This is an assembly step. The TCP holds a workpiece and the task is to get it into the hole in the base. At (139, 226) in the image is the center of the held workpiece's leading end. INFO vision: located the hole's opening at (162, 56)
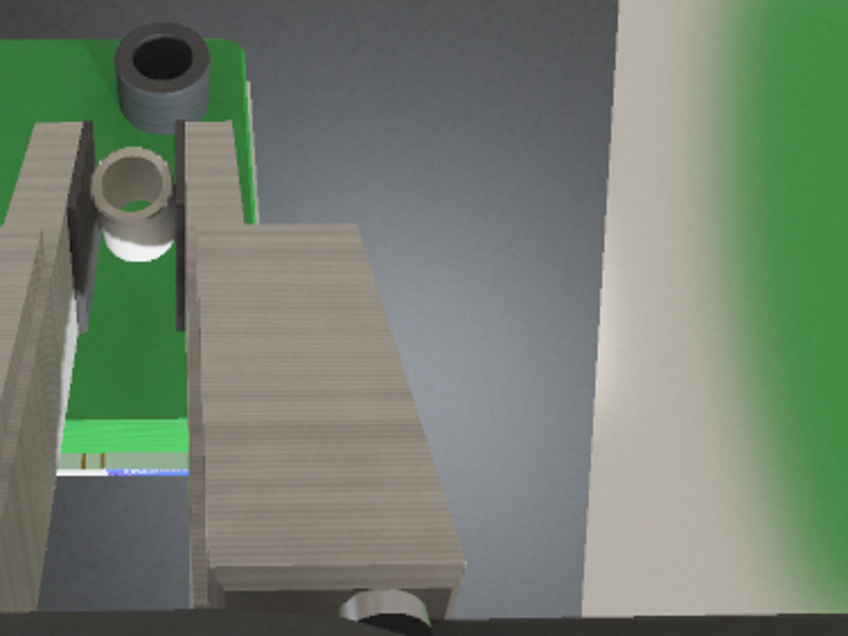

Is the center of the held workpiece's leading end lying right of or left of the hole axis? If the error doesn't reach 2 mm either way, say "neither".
left
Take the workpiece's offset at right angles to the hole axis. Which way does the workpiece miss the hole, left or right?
left
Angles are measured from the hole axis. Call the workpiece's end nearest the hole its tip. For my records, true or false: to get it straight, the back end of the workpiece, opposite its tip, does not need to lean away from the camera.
False
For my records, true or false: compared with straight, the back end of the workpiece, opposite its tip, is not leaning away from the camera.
True
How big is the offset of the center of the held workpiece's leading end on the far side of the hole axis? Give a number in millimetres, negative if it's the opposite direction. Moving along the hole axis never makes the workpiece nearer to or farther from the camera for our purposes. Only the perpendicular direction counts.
-41
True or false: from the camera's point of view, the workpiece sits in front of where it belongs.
True
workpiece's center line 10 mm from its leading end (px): (134, 197)
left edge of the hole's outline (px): (132, 58)
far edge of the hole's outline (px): (161, 33)
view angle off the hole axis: 40°
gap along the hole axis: 11 mm
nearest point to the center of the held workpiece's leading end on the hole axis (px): (161, 17)
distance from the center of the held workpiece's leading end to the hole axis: 42 mm
